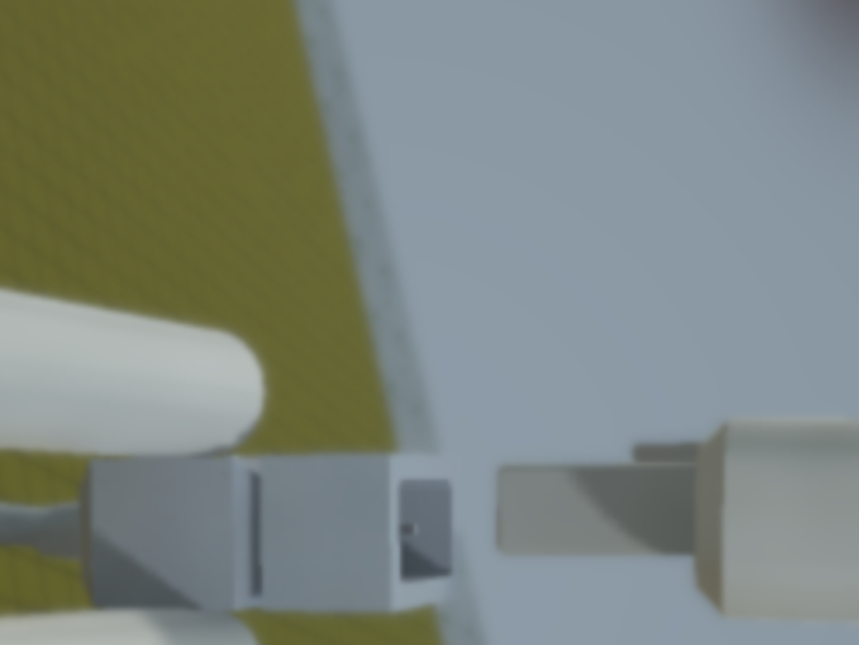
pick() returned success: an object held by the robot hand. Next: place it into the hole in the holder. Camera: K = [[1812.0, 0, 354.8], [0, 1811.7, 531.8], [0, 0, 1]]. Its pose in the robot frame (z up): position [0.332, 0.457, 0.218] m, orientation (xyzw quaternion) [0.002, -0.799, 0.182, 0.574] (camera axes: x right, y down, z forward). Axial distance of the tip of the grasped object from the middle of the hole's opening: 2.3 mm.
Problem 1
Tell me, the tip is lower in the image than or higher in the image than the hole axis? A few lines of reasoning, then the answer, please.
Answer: Tip at (519, 507), hole at (426, 529)
Gap along the axis ≈ 2.3 mm
Pushed straight in, it lands at (490, 508)
Its miss has a component of 21.1 px toward the top of the picture
Scale that way ≈ 13.64 px/mm
Offset = 21.1 / 13.64 = 1.5 mm
Answer: higher
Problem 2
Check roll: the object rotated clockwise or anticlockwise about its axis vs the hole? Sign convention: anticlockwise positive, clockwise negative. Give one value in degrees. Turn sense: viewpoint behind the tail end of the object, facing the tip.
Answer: 1
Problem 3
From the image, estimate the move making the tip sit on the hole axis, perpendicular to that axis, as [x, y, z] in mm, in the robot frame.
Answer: [15.2, 4.8, -1.5]
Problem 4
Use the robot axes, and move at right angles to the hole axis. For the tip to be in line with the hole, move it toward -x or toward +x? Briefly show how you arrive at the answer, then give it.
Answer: Move toward the bottom of the picture ≈ 1.5 mm, along [-0.22, 0.93, -0.29]
Move away from the viewer ≈ -15.9 mm, along [-0.98, -0.21, 0.06]
x: 1.5 × -0.22 + -15.9 × -0.98 = 15.3 mm
Answer: +x
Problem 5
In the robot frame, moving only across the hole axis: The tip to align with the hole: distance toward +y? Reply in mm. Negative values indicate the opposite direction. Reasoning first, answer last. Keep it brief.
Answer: Move toward the bottom of the picture ≈ 1.5 mm, along [-0.22, 0.93, -0.29]
Move away from the viewer ≈ -15.9 mm, along [-0.98, -0.21, 0.06]
y: 1.5 × 0.93 + -15.9 × -0.21 = 4.7 mm
Answer: 4.7
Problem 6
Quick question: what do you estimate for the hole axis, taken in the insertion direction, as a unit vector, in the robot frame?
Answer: [0.00, -0.29, -0.96]
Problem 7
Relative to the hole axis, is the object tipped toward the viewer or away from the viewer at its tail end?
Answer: toward
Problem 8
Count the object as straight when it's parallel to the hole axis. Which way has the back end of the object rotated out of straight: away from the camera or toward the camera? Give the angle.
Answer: Toward the camera, 2°
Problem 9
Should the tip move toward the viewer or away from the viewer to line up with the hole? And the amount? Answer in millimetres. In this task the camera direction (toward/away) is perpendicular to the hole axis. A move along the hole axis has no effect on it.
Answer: 15.9 mm toward
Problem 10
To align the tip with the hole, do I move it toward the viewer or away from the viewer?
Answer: toward
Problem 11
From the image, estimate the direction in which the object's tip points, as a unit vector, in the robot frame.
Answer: [-0.04, -0.30, -0.95]
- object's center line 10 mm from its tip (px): (646, 507)
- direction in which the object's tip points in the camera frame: [-0.92, 0.00, 0.39]
